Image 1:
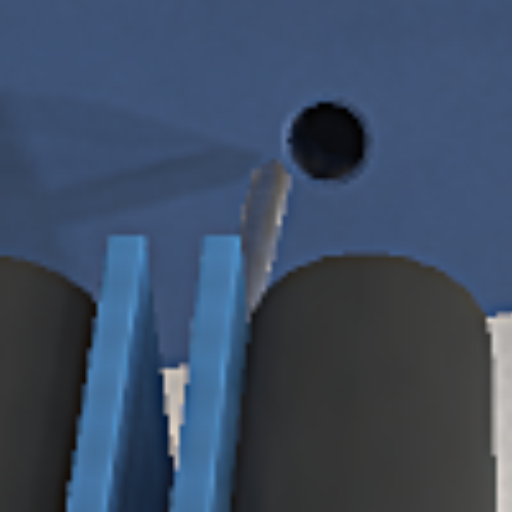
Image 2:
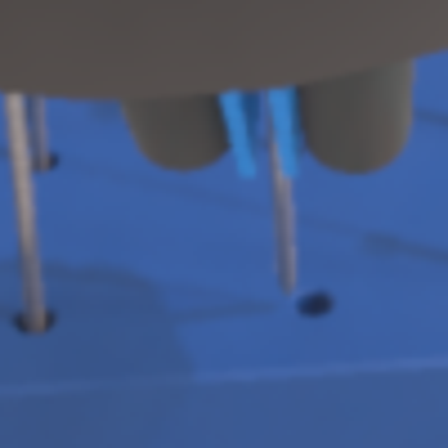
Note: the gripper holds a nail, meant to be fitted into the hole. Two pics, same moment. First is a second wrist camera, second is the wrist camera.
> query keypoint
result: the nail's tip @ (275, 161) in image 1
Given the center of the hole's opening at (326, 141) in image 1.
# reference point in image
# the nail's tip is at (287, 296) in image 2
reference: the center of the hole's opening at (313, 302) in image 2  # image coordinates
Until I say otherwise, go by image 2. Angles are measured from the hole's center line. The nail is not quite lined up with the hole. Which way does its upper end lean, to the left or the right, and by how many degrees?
To the left, 2°
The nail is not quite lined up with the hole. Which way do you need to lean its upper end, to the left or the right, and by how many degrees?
To the right, 2°
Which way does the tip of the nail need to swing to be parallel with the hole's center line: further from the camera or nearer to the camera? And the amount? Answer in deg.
nearer, 17°
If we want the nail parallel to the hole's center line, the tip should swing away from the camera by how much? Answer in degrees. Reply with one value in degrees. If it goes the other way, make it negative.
-17
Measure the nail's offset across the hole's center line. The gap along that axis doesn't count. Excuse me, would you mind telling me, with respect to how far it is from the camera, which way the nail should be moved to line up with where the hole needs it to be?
Farther from the camera
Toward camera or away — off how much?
0.8 mm toward the camera.
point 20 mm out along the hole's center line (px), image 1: (304, 167)
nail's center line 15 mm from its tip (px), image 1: (248, 273)
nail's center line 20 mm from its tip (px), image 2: (280, 176)
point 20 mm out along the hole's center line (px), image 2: (316, 142)
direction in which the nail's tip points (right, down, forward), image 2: [-0.01, 0.64, 0.77]
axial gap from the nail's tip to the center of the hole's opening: 1.3 mm
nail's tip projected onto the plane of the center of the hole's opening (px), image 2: (287, 306)
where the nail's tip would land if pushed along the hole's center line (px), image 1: (276, 159)
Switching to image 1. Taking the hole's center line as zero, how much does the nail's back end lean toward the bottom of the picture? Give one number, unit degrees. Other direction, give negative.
17
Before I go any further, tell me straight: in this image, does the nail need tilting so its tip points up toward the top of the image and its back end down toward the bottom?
No
